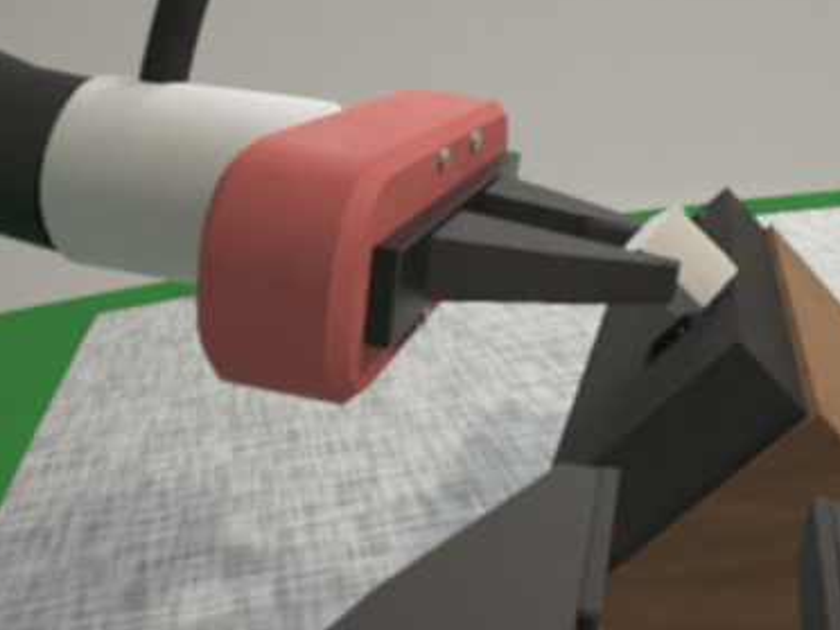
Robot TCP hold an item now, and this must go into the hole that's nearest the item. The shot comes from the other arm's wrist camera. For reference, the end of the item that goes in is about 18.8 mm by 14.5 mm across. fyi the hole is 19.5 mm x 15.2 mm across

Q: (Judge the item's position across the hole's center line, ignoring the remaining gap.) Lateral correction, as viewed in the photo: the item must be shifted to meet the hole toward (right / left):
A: Left
